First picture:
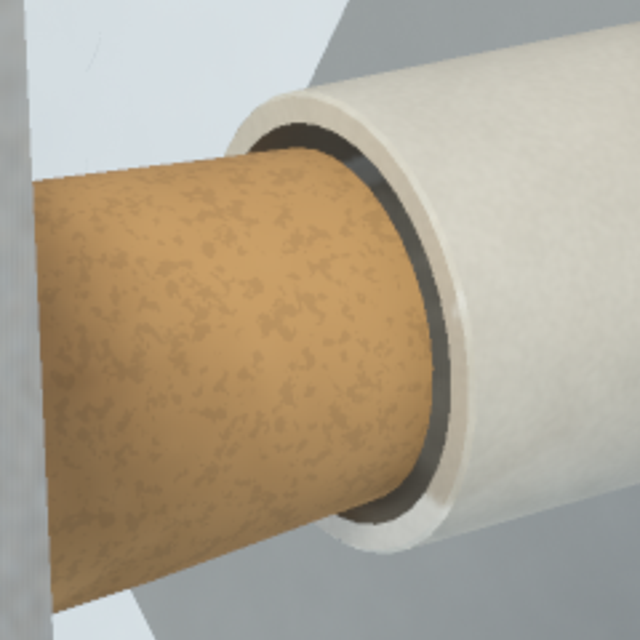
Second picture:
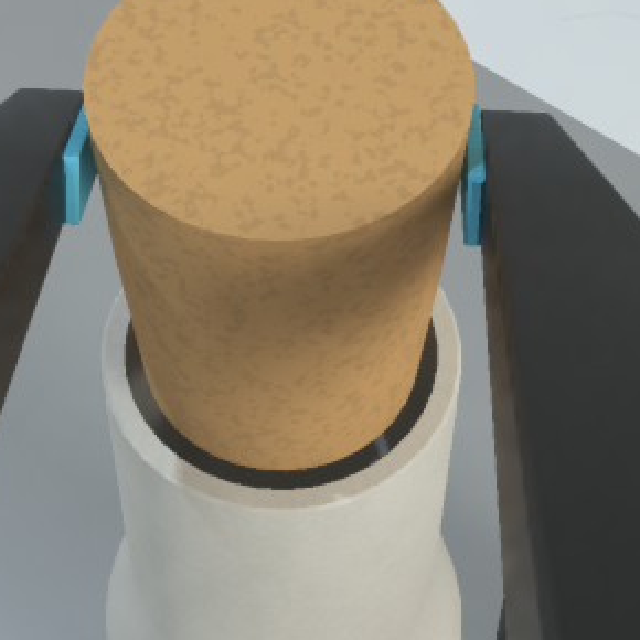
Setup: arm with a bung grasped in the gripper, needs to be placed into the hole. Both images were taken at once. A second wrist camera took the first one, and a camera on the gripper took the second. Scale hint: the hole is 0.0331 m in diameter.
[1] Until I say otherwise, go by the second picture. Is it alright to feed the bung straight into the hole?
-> Yes. It's lined up and straight, so push it straight in.
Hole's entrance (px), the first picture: [326, 325]
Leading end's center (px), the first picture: [324, 325]
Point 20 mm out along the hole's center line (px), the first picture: [108, 378]
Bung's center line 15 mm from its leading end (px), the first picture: [162, 364]
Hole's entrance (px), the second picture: [280, 348]
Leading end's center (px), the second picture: [280, 347]
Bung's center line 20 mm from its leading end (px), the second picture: [279, 238]
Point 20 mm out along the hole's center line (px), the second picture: [279, 240]
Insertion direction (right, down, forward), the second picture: [0.03, 0.62, 0.78]
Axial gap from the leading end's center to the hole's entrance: 0.2 mm
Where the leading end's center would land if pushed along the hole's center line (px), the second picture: [280, 347]
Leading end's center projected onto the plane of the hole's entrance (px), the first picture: [326, 325]
